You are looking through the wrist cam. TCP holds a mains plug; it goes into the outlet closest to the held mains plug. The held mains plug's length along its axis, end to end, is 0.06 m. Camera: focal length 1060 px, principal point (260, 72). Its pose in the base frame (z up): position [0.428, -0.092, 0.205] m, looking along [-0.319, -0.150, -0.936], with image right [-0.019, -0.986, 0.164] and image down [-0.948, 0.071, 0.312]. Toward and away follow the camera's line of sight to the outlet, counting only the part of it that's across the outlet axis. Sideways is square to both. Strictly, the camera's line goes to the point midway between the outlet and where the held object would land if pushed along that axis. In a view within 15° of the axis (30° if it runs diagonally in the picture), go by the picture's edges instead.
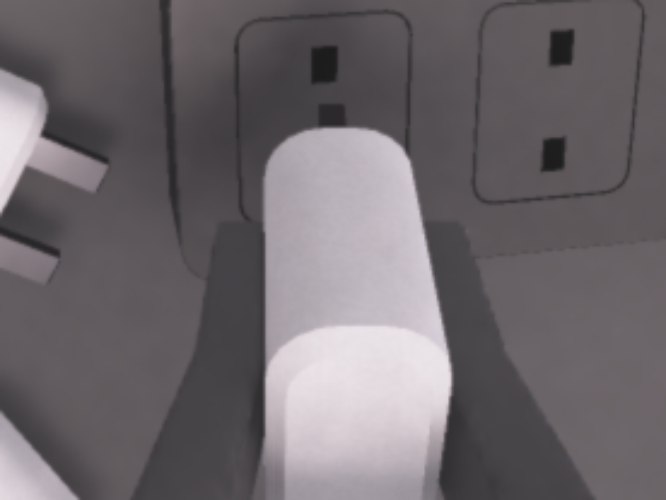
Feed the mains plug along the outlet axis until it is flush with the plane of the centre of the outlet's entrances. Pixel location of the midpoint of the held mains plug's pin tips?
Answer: (302, 126)
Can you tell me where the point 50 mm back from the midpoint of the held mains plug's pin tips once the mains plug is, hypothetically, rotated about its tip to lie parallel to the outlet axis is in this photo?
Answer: (419, 334)
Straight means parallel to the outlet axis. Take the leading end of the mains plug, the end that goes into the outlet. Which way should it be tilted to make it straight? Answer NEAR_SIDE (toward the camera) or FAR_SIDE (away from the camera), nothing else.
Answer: FAR_SIDE
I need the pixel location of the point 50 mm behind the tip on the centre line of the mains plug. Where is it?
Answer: (349, 407)
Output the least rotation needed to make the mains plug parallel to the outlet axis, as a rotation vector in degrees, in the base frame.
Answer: [10, 13, 0]
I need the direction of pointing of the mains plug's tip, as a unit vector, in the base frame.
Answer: [0.22, -0.17, -0.96]
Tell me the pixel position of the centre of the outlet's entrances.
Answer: (324, 120)
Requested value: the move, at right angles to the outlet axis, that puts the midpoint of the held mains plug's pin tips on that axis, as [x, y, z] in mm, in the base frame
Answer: [0.7, -4.2, 0.0]
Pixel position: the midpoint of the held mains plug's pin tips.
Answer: (328, 172)
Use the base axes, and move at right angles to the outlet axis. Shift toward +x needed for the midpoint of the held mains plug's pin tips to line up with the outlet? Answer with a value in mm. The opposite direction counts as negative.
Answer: 0.7
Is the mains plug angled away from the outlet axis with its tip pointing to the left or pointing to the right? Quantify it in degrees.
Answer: right, 14.5°
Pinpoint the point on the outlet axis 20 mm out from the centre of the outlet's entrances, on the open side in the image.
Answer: (350, 162)
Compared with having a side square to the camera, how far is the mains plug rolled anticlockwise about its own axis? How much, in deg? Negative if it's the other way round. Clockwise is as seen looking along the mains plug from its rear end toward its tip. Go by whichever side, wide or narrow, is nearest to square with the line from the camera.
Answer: -5.9
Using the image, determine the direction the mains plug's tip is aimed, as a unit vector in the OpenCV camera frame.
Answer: [0.00, -0.52, 0.85]
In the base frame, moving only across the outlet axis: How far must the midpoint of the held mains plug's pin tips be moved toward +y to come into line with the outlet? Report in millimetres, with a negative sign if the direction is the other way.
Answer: -4.2
